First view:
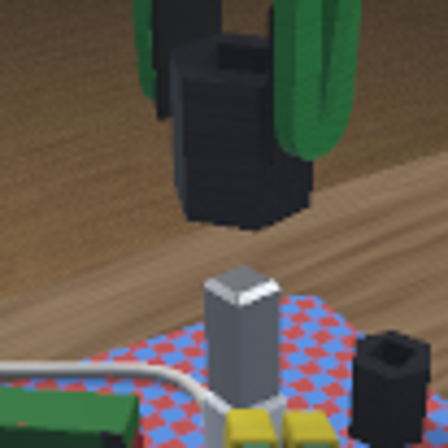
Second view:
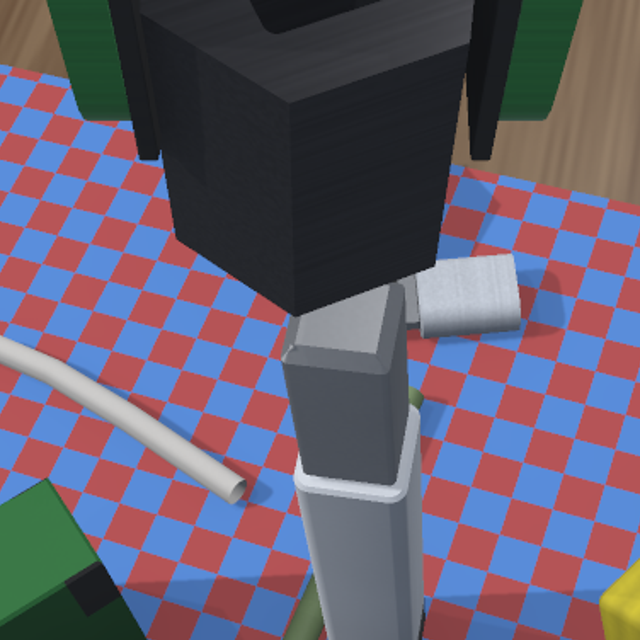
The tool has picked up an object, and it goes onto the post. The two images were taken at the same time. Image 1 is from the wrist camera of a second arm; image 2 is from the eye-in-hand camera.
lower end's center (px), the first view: (241, 196)

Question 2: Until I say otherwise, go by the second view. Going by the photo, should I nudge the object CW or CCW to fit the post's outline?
Nudge it 33.6° CW.
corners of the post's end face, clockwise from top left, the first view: (207, 278), (245, 263), (276, 280), (238, 296)

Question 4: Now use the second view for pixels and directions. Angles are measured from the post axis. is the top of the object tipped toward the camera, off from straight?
yes

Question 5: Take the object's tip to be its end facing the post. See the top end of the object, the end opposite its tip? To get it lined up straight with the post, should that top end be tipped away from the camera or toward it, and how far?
Away from the camera, 3.9 degrees.
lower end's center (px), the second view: (314, 192)
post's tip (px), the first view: (242, 279)
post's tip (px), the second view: (342, 314)
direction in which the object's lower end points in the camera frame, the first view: [0.04, 0.71, 0.70]
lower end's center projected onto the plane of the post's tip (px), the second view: (327, 297)

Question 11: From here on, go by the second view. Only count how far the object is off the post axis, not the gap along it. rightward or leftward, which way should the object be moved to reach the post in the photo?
rightward

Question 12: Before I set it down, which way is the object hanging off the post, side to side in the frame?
Left
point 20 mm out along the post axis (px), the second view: (329, 201)

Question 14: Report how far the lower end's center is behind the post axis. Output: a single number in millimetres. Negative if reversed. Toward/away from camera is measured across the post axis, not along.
3

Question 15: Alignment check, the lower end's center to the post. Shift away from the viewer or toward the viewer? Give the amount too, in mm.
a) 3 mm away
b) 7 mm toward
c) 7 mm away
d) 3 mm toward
d
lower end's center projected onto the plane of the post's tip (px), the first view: (243, 272)

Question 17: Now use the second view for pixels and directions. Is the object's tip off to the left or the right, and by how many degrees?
The left, 4.4°
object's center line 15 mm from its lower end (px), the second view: (314, 93)
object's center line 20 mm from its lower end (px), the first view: (241, 110)

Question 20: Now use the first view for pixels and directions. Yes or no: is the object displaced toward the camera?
No

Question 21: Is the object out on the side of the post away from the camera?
Yes
